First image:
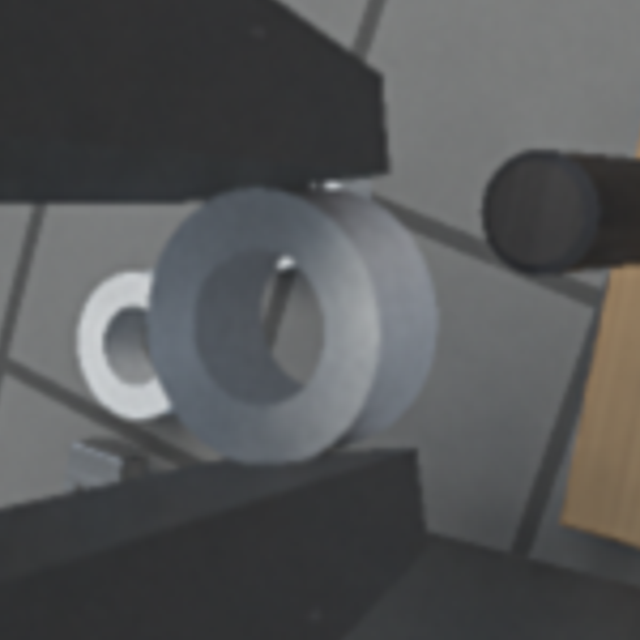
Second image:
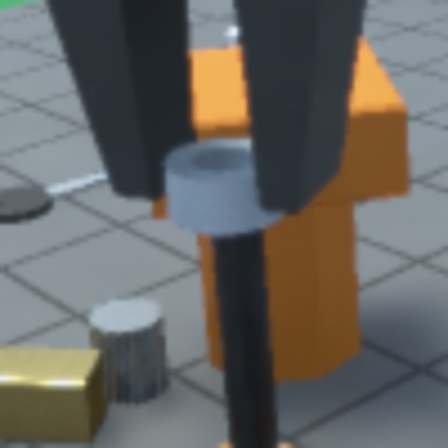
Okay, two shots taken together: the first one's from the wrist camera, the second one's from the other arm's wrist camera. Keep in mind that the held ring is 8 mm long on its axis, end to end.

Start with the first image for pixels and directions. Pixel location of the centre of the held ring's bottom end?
(323, 316)
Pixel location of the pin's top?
(534, 212)
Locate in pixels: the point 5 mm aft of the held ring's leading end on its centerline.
(284, 323)
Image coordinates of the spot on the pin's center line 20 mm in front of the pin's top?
(396, 214)
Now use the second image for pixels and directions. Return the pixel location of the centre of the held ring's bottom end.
(227, 211)
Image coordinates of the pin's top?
(235, 208)
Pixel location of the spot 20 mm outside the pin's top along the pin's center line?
(225, 88)
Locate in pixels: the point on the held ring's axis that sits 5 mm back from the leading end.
(225, 180)
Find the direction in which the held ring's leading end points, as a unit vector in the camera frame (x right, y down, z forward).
[0.05, 0.94, 0.35]
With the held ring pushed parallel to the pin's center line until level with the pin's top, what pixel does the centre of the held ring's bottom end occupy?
(230, 246)
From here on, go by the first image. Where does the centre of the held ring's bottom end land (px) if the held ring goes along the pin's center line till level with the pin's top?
(363, 311)
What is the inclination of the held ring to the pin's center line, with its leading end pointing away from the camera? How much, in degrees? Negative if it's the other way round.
0
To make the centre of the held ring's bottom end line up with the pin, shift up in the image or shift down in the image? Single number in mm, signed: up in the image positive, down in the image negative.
5.8
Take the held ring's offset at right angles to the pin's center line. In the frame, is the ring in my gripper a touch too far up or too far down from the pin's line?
down
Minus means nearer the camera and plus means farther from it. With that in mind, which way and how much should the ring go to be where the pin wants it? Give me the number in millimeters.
-13.4 mm
